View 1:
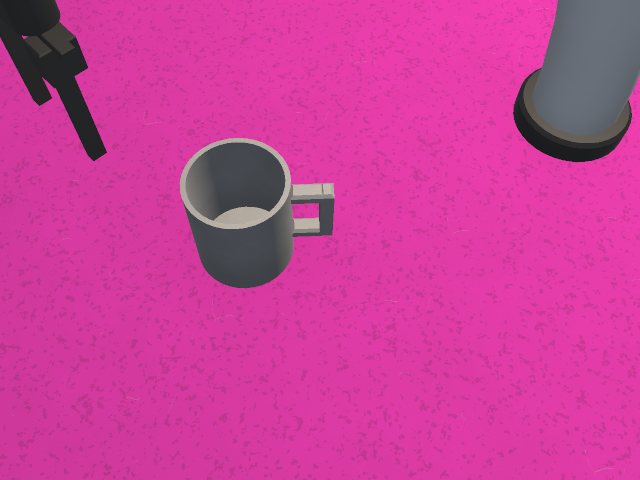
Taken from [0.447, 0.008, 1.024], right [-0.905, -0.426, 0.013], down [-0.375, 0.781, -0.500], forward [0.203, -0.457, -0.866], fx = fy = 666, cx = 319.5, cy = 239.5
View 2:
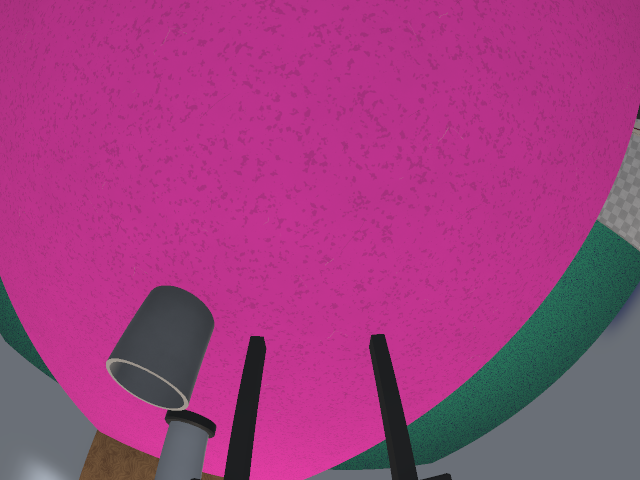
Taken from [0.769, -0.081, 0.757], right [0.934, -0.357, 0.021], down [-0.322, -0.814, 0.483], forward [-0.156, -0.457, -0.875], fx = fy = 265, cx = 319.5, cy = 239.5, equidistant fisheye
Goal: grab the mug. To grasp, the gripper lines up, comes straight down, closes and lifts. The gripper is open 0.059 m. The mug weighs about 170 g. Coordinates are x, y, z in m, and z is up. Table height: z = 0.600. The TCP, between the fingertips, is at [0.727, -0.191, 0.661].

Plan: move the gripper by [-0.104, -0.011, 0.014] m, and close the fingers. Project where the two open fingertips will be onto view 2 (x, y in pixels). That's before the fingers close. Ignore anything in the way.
[153, 383] and [224, 395]

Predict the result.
It's held firmly, and lifts cleanly.

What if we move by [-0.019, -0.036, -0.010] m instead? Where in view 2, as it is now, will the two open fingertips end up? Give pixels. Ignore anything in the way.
[267, 365] and [352, 364]

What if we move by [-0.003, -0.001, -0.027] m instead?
[268, 310] and [359, 309]
